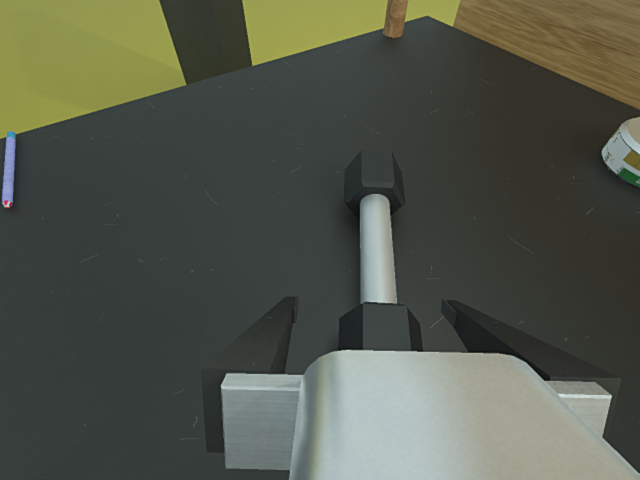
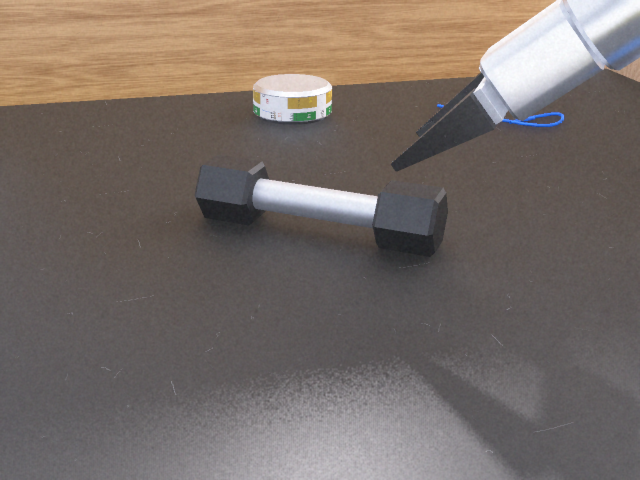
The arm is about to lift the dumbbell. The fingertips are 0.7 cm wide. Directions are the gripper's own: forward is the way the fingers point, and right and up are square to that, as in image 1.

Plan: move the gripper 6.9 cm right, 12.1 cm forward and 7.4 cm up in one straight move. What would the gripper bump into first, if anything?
Nothing

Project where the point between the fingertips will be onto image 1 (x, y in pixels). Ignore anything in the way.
(441, 155)
